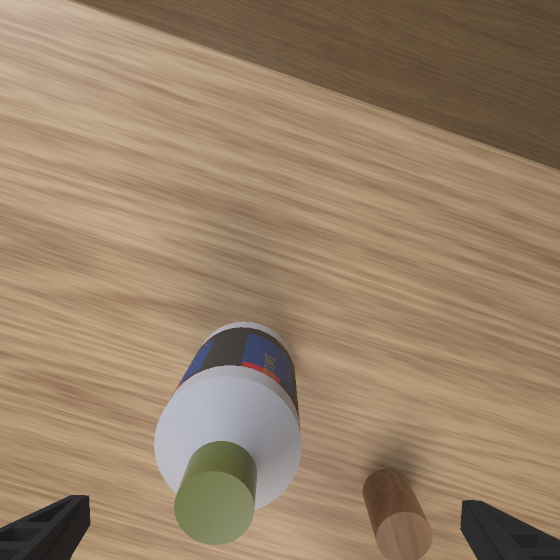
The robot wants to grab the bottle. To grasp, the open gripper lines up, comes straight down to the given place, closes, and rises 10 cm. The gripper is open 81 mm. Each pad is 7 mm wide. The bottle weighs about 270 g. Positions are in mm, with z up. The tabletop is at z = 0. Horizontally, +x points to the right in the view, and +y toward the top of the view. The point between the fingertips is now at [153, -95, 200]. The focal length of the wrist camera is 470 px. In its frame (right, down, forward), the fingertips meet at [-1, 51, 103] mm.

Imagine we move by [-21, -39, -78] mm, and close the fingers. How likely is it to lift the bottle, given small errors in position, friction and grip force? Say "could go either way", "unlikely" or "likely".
likely

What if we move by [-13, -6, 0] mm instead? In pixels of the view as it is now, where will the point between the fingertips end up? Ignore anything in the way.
[218, 538]

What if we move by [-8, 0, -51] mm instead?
[253, 412]

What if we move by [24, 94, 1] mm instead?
[403, 54]

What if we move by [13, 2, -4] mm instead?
[334, 492]

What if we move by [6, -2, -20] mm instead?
[300, 470]

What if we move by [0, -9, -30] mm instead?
[276, 474]

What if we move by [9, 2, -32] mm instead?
[306, 436]

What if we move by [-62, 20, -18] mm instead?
[27, 394]
